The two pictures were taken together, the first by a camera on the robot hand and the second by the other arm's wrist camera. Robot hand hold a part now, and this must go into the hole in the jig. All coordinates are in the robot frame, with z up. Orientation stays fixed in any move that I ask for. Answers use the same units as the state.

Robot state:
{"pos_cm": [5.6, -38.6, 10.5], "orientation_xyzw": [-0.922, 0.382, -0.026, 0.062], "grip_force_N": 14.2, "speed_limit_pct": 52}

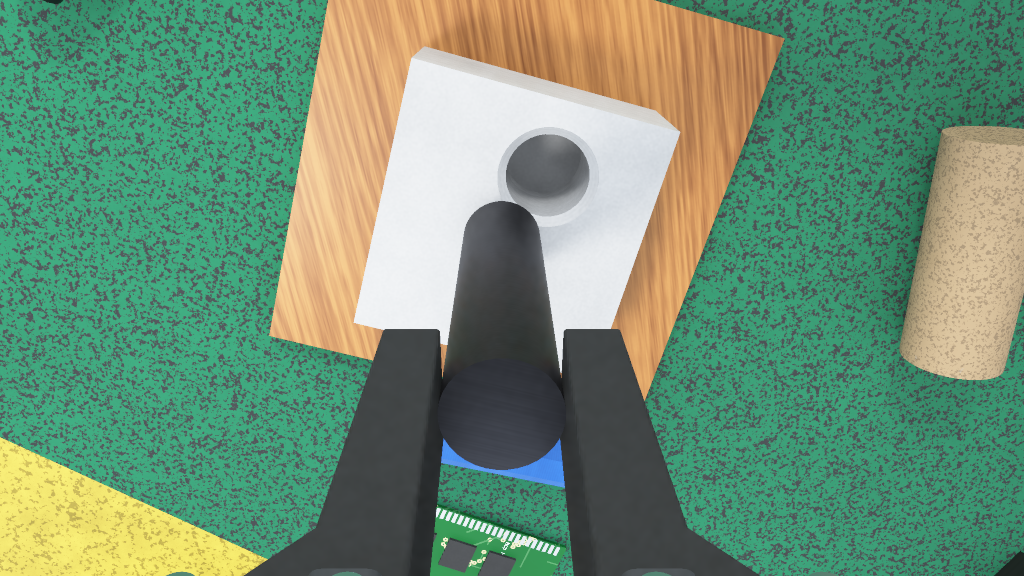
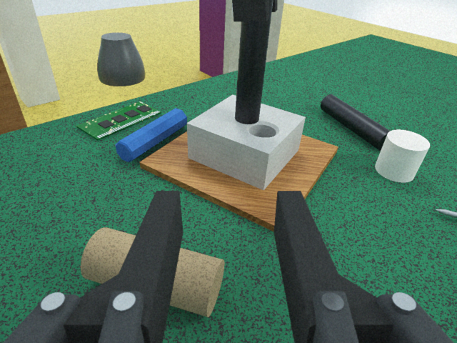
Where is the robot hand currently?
[5.6, -38.6, 10.5]
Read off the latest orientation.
[-0.922, 0.382, -0.026, 0.062]
